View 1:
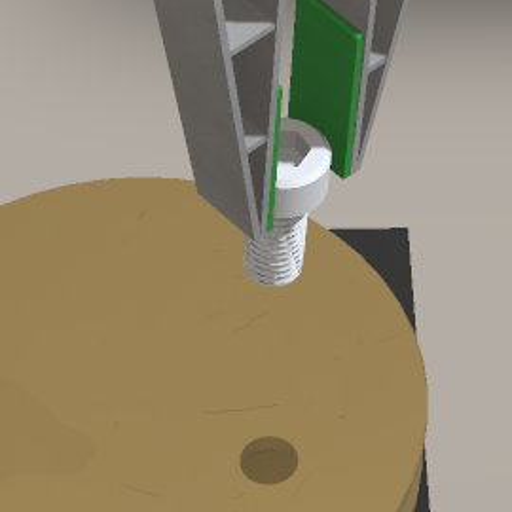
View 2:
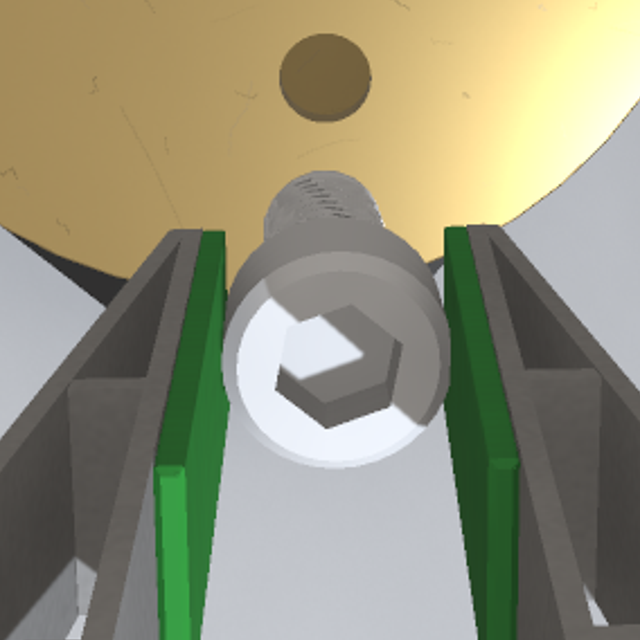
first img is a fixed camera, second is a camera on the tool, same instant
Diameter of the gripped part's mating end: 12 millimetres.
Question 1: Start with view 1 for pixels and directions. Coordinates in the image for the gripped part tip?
[272, 265]

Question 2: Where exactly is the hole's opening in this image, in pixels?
[268, 460]

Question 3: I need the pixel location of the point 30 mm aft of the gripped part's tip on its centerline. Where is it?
[281, 166]

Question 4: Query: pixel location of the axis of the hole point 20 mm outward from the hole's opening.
[271, 407]

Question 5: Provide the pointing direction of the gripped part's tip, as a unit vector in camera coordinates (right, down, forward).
[-0.20, 0.70, 0.69]

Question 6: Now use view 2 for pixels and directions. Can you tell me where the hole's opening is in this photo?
[325, 78]

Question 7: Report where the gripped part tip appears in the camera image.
[323, 225]

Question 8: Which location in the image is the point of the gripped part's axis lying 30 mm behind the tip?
[336, 341]

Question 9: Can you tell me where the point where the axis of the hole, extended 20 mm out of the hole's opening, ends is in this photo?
[324, 115]

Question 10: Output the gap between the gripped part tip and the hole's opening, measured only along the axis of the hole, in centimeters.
6.81 cm

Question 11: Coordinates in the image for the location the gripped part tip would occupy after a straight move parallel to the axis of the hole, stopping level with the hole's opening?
[325, 68]

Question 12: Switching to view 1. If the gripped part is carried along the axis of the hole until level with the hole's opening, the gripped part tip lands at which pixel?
[264, 456]

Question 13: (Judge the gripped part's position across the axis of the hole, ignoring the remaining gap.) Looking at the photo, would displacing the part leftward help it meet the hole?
No

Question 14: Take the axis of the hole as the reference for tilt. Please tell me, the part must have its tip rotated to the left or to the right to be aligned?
To the right.

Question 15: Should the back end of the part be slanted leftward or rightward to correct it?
It should be slanted leftward.

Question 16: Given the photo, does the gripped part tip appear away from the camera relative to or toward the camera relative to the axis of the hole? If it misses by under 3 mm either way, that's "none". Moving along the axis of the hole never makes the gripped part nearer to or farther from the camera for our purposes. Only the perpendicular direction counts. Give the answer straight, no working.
none

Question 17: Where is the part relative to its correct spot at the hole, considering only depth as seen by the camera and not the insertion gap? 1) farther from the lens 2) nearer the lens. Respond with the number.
1

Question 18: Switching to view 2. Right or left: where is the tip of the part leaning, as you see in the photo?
left
